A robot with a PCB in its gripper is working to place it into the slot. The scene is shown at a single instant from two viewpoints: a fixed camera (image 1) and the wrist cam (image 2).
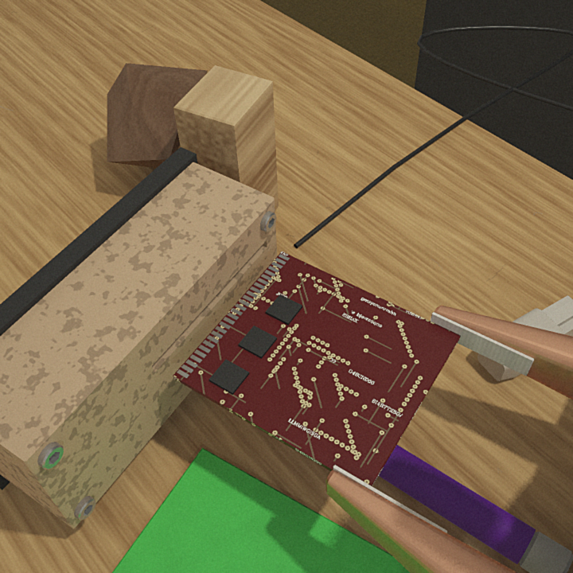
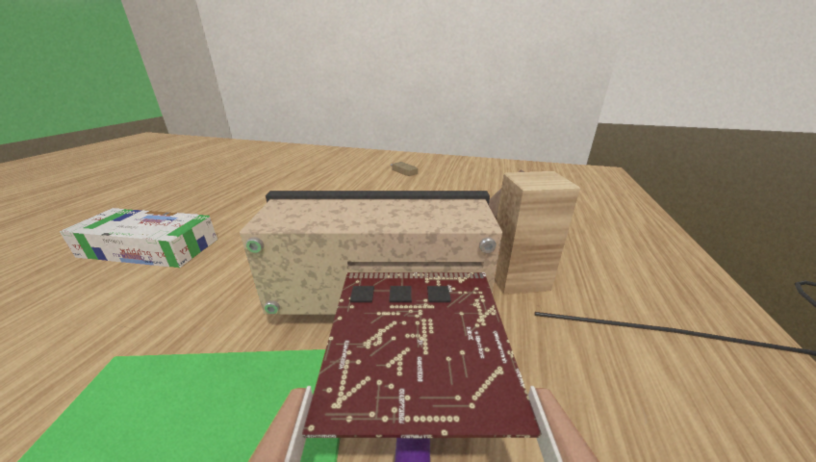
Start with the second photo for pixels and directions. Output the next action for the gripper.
It's lined up and straight, so slide it straight in.
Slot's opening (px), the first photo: [214, 302]
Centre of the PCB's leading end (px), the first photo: [231, 310]
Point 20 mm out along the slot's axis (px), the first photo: [267, 330]
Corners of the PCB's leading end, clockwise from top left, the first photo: [280, 252], [280, 255], [175, 376], [174, 373]
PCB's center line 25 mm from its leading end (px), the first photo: [300, 346]
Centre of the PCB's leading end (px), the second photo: [415, 273]
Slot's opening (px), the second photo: [415, 265]
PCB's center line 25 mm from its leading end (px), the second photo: [417, 318]
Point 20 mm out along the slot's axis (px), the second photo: [416, 296]
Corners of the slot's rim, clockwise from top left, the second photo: [347, 261], [483, 261], [482, 268], [348, 268]
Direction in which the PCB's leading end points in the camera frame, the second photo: [0.00, -0.49, 0.87]
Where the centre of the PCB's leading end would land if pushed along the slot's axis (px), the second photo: [415, 264]
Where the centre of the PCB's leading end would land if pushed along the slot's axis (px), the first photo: [213, 301]
